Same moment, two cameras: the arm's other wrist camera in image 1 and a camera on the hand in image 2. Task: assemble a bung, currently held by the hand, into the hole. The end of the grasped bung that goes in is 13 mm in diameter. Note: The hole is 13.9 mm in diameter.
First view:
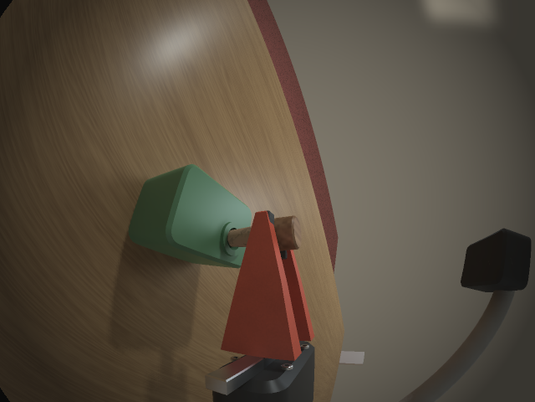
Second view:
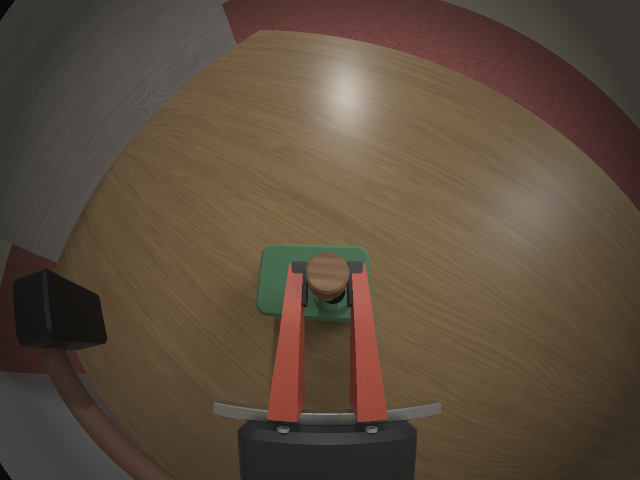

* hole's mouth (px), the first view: x=234, y=238
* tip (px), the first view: x=232, y=238
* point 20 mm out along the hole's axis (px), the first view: x=262, y=238
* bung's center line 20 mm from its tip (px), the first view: x=262, y=235
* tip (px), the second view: x=327, y=292
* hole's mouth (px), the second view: x=333, y=291
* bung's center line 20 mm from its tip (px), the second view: x=327, y=283
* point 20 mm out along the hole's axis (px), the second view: x=330, y=286
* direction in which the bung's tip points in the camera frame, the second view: [0.00, 0.41, 0.91]
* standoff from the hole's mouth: 0.7 mm
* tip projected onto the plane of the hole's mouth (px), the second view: x=327, y=292
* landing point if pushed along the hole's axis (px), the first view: x=231, y=238

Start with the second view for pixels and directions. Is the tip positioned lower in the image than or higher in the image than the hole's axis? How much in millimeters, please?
0.4 mm lower

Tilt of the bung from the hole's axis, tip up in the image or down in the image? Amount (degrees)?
5° down

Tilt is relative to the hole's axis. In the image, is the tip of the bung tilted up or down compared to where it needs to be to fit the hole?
down

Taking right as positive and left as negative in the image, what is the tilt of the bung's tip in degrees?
-5°

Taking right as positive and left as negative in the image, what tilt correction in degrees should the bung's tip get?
5°

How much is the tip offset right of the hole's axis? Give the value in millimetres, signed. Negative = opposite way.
-3.2

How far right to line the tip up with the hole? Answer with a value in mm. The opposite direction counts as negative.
3.2

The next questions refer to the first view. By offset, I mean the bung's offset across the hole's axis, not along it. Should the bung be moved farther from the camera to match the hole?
Yes

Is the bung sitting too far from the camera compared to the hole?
No
